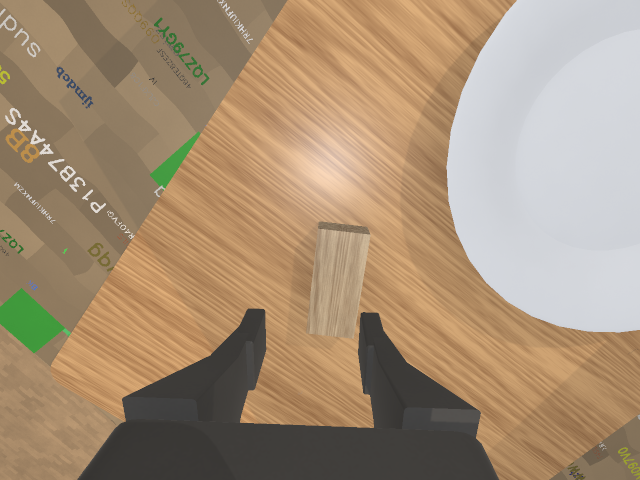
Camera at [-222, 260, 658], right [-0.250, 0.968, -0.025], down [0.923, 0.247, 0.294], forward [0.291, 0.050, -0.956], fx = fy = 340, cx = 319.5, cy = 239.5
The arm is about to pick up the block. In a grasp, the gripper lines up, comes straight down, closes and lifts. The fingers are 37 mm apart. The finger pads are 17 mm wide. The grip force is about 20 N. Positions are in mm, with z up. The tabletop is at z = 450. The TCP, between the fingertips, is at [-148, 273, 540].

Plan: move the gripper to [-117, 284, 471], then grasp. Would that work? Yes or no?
No

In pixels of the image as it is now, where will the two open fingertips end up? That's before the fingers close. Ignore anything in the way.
[292, 316] and [352, 318]
